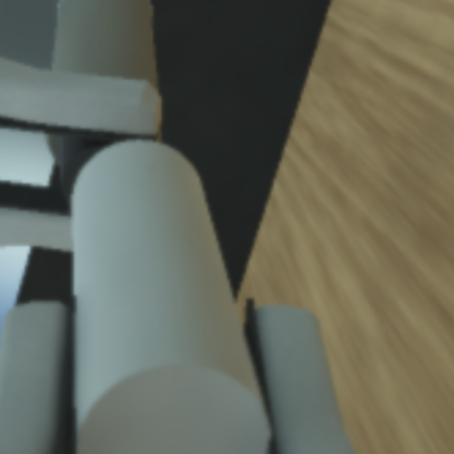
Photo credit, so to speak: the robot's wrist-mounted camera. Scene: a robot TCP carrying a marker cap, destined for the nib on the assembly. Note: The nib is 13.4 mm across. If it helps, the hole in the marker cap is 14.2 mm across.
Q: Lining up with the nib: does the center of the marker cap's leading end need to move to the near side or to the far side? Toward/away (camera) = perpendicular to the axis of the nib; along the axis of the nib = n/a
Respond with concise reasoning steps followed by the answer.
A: Leading end at [137, 199], nib at [102, 222]
Gap along the axis ≈ 0.9 mm
Pushed straight on, it lands at [137, 196]
Its miss has a component of 26.1 px to the near side
Scale that way ≈ 6.5 px/mm
Offset = 26.1 / 6.5 = 4.0 mm
Answer: far side

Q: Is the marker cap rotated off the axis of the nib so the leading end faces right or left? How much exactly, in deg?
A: left, 2°

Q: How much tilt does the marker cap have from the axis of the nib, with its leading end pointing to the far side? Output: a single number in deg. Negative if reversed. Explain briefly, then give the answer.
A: If it were straight, the marker cap would be seen about 30° from end-on
It's seen about 25° from end-on
Its back end leans 30 - 25 = 5° to the near side, so its leading end points to the far side
Answer: +5
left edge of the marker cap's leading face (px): [72, 201]
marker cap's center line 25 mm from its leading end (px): [151, 295]
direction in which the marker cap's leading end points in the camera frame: [-0.06, -0.34, 0.94]
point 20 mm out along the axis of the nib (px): [101, 311]
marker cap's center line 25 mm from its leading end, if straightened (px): [142, 311]
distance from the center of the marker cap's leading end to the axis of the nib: 6.2 mm
